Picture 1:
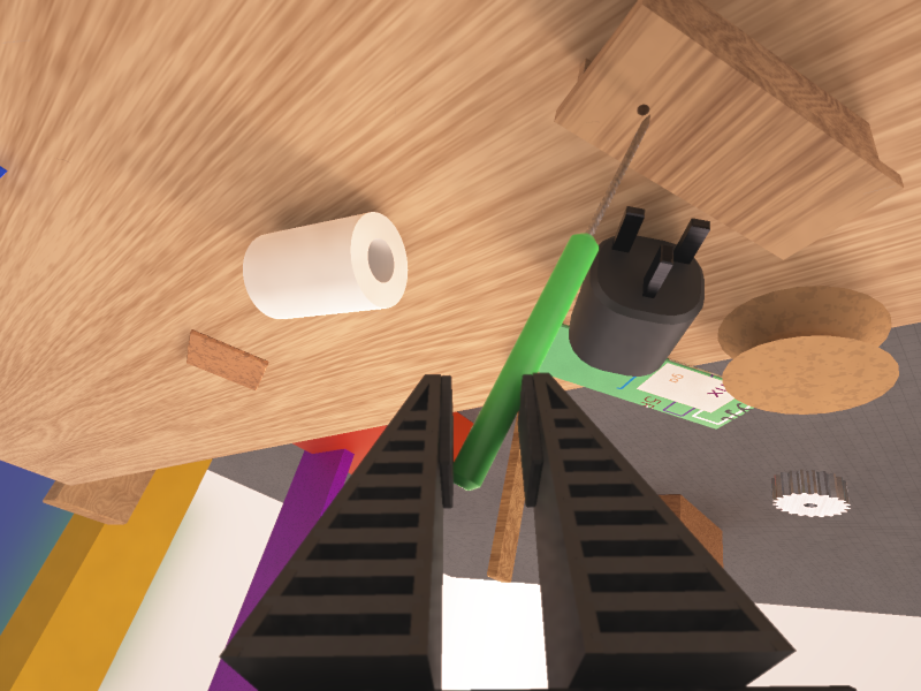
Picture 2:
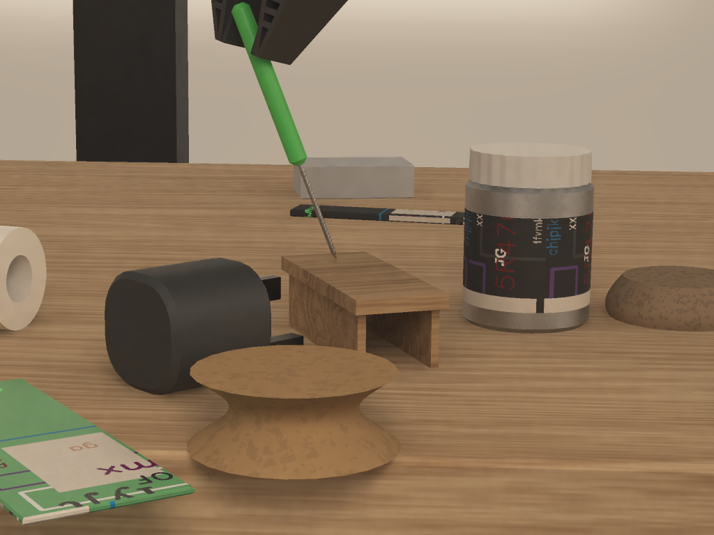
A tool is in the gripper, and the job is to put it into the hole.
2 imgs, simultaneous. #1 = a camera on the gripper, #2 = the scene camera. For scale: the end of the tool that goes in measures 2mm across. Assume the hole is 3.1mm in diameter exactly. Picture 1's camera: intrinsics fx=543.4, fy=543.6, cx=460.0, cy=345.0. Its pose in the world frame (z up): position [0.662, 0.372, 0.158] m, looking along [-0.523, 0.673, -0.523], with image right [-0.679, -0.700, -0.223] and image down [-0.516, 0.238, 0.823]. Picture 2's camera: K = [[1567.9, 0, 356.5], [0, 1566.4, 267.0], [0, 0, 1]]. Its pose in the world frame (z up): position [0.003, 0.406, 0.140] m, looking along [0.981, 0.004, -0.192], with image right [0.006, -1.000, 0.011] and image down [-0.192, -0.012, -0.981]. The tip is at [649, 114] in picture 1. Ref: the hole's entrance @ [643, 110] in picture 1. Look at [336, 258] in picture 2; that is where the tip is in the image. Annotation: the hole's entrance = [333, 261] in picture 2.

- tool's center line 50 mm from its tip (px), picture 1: [567, 277]
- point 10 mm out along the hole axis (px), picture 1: [641, 134]
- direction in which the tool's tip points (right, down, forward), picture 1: [0.47, -0.85, 0.25]
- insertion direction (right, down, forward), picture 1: [0.22, -0.82, 0.52]
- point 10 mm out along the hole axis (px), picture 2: [333, 235]
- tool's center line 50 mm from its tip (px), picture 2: [289, 136]
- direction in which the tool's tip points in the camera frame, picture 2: [0.35, 0.92, 0.17]
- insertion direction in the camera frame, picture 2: [-0.01, 0.98, 0.19]
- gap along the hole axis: 1.3 mm
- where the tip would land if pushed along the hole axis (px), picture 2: [336, 262]
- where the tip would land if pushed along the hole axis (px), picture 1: [650, 111]
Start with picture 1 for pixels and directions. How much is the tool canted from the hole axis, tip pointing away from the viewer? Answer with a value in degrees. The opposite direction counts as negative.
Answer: -11
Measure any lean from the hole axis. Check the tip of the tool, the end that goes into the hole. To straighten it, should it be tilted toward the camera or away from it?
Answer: Away from it
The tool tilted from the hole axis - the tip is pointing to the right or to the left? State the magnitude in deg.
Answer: right, 18 deg
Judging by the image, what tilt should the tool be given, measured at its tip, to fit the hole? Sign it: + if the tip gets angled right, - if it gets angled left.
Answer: -18°
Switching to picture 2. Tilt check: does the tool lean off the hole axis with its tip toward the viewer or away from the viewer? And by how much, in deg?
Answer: toward, 1 deg
